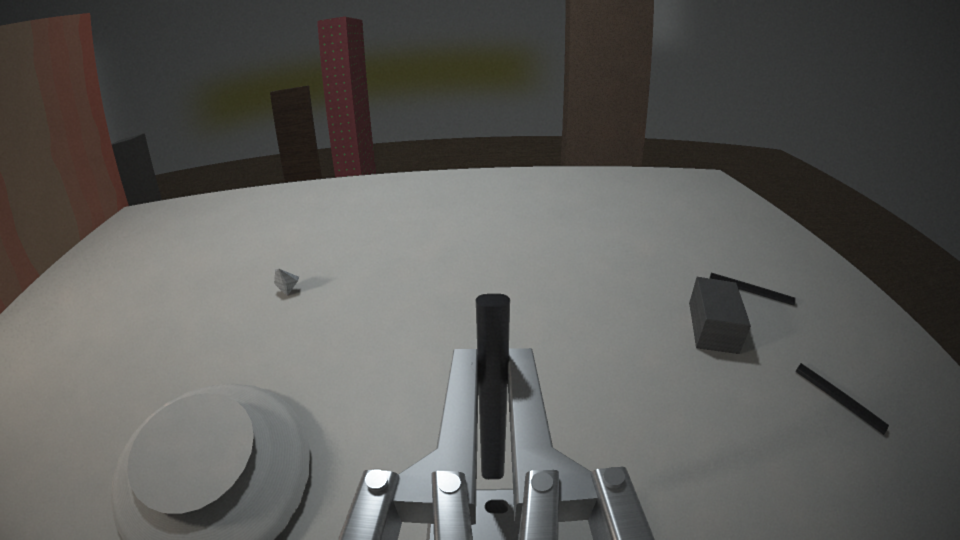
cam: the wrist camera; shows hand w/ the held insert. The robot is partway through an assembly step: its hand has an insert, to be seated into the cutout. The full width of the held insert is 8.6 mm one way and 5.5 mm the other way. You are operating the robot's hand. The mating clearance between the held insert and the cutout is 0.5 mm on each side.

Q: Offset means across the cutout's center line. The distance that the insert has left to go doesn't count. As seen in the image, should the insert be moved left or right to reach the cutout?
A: Right
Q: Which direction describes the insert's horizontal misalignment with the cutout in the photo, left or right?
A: Left
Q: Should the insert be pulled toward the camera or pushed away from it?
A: pulled
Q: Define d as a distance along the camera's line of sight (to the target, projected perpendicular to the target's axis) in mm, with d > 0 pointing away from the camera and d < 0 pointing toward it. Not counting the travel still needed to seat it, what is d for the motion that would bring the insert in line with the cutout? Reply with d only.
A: -8
